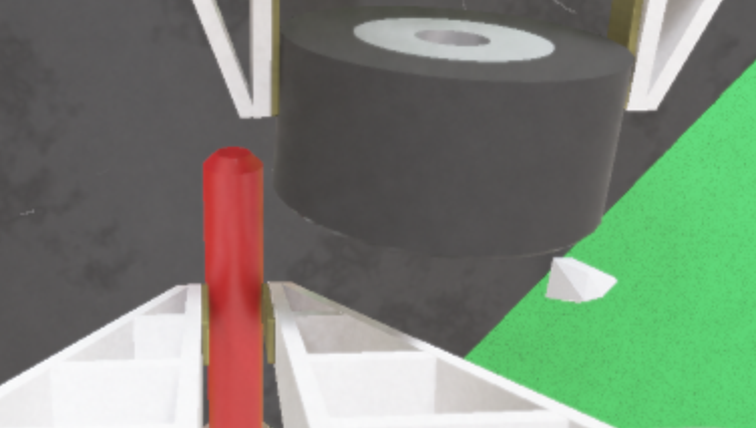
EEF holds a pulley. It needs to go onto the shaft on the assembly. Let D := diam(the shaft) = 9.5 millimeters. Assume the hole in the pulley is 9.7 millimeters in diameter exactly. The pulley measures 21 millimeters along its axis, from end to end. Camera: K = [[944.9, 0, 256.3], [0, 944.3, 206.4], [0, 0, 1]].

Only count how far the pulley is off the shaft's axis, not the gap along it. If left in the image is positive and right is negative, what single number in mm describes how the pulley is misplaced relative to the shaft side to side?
-29 mm
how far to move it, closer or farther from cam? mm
farther, 18 mm
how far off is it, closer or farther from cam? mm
closer, 18 mm
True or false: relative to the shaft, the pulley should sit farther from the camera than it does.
True
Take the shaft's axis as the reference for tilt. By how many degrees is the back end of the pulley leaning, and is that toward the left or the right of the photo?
3°, toward the right.
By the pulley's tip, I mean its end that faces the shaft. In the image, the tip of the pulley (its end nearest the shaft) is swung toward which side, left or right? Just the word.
left
